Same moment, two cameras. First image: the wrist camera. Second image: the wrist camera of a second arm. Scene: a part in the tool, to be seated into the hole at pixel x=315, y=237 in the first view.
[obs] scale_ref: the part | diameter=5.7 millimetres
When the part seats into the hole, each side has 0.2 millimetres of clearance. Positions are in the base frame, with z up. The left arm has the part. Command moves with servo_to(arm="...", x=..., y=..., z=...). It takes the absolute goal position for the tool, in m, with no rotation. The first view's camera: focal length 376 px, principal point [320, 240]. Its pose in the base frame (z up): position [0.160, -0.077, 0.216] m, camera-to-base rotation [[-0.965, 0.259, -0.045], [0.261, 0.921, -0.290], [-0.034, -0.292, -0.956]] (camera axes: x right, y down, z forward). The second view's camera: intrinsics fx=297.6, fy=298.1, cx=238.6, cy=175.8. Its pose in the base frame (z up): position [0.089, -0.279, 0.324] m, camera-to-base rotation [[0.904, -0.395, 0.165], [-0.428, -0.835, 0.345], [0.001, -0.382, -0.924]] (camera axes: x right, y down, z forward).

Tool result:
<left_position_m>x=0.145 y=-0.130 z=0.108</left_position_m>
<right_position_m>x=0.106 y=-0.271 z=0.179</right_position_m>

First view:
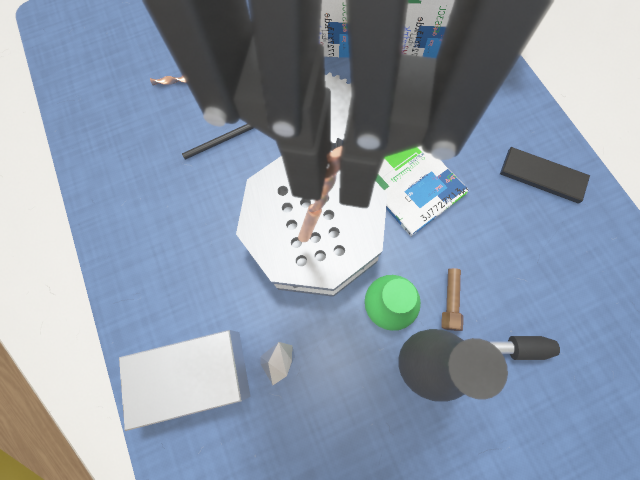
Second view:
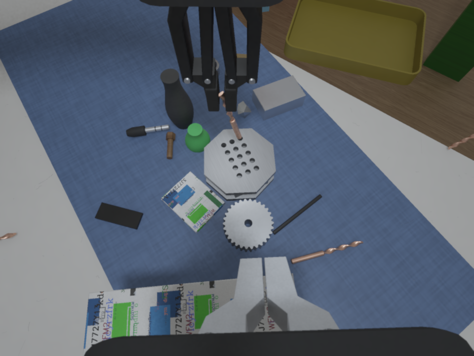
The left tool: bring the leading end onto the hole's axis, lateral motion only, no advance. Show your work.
Now at x=0.145 y=-0.130 z=0.108
Move by x=-0.006 y=-0.004 z=0.000
x: 0.145 - 0.006 = 0.139
y: -0.130 - 0.004 = -0.134
z: 0.108 + 0.000 = 0.108
=> servo_to(arm="left", x=0.139, y=-0.134, z=0.108)
